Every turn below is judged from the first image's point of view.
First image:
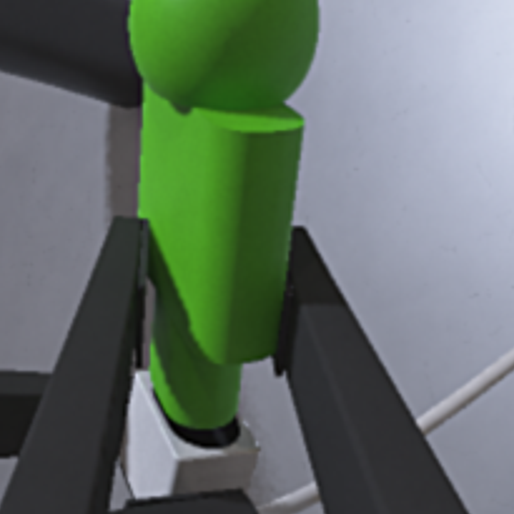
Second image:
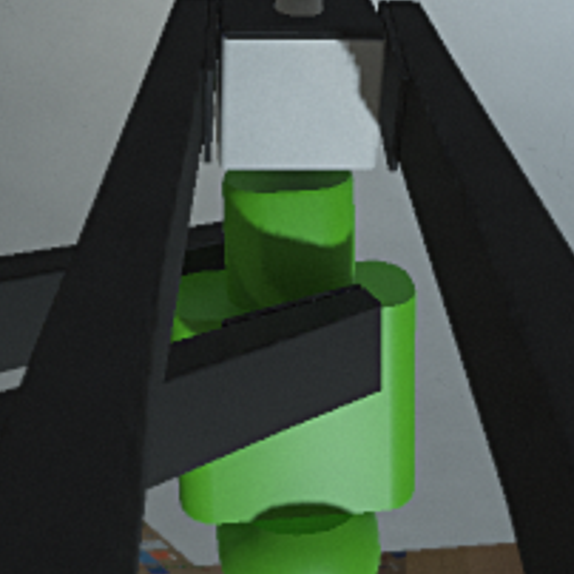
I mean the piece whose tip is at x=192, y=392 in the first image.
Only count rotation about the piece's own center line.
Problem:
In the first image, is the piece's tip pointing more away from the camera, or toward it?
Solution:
Away
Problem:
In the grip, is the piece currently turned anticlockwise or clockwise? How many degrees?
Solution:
18 degrees anticlockwise
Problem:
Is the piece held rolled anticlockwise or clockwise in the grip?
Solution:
Anticlockwise
